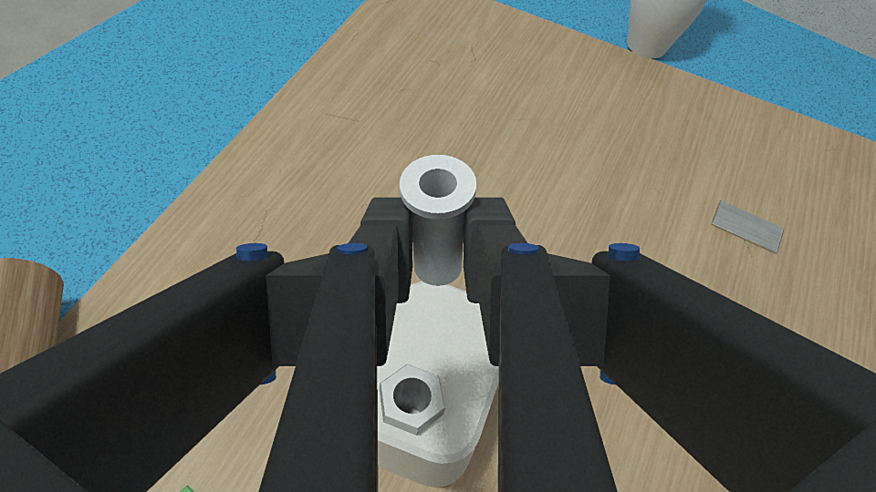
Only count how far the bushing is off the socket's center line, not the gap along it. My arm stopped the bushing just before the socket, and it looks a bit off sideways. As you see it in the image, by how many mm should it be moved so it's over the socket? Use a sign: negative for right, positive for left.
+0.7 mm

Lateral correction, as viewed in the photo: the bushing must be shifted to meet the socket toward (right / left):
Left

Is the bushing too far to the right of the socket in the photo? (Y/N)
Y

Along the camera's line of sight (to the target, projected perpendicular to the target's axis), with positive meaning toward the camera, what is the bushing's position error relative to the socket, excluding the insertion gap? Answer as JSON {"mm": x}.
{"mm": -6.6}

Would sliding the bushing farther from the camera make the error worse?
Yes

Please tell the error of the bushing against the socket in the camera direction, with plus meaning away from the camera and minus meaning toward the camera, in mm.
+6.6 mm

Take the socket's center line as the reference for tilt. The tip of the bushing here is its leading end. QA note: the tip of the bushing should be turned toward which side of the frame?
Left
